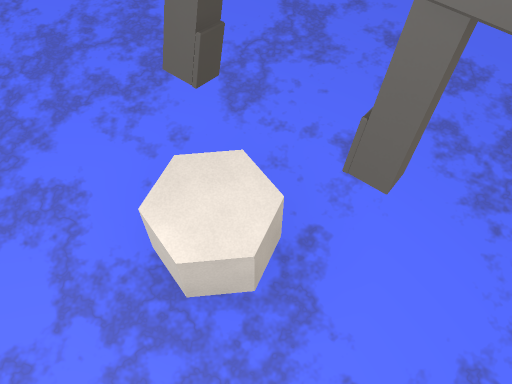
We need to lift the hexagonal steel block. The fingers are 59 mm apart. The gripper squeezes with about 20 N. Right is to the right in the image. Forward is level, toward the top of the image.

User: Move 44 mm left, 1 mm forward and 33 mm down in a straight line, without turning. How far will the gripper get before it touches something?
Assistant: About 25 mm
